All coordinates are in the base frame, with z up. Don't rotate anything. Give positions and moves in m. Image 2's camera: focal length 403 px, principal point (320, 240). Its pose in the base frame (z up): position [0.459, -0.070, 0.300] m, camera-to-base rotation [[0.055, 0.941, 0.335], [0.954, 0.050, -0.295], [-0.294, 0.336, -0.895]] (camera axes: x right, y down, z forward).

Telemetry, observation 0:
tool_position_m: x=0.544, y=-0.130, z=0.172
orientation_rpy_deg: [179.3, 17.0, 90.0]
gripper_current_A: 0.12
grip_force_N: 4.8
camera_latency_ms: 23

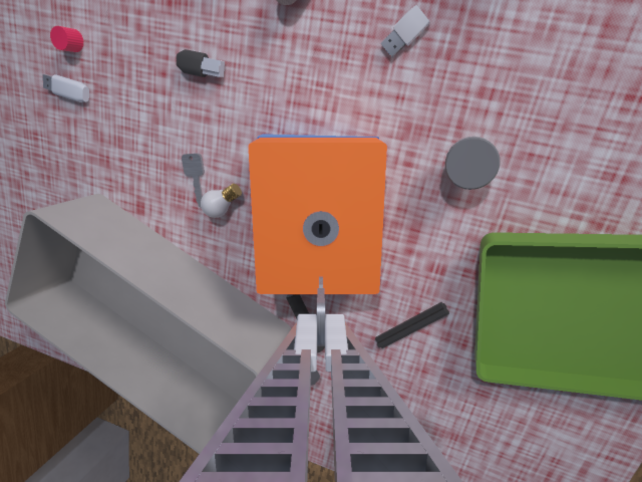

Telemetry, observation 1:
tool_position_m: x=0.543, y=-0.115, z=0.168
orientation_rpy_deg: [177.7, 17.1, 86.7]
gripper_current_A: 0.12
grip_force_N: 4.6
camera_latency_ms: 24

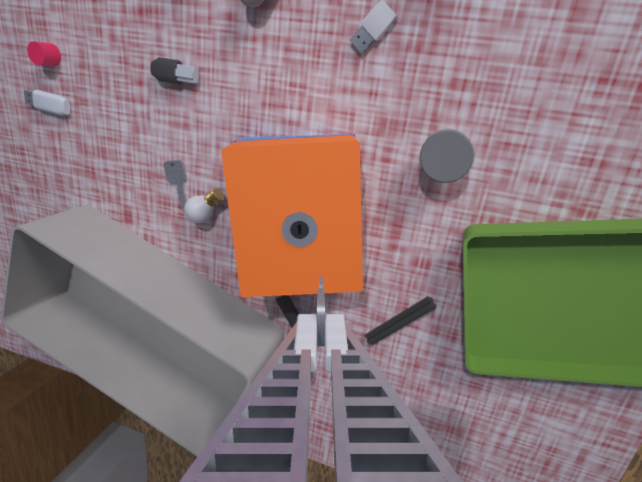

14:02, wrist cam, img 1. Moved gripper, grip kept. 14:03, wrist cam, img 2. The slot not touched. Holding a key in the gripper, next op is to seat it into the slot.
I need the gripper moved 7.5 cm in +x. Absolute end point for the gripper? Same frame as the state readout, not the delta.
x=0.618, y=-0.115, z=0.168
